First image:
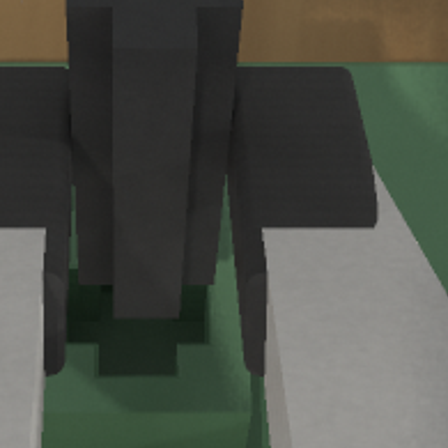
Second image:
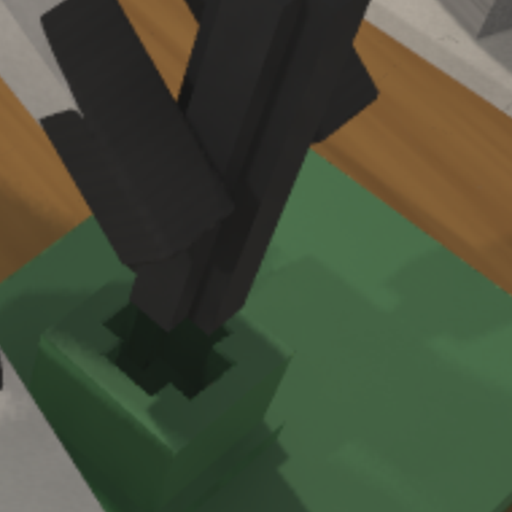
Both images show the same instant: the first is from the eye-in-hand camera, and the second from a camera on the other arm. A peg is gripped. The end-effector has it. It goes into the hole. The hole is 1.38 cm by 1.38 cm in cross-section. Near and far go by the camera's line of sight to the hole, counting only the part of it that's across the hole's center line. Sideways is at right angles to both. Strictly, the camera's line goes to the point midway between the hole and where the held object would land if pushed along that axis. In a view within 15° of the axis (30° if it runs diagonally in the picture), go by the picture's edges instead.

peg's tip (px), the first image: [146, 254]
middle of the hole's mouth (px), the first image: [137, 304]
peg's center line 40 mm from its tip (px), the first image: [151, 46]
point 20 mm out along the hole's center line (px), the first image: [139, 222]
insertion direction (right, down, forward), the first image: [0.00, 0.50, 0.87]
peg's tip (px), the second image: [184, 286]
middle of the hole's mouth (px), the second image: [167, 342]
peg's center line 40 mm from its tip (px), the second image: [270, 44]
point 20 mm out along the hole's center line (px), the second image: [201, 244]
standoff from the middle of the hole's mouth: 12.5 mm
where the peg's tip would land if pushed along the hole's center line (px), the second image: [163, 346]
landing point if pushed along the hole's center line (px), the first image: [145, 303]
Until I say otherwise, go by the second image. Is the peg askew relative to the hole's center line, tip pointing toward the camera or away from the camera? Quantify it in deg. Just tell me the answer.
0°
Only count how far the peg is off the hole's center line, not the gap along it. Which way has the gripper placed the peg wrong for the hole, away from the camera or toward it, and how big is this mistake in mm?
Toward the camera, 0.7 mm.
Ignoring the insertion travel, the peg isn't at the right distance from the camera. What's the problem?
It's too close to the camera.
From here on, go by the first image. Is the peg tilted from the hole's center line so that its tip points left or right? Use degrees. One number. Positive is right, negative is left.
0
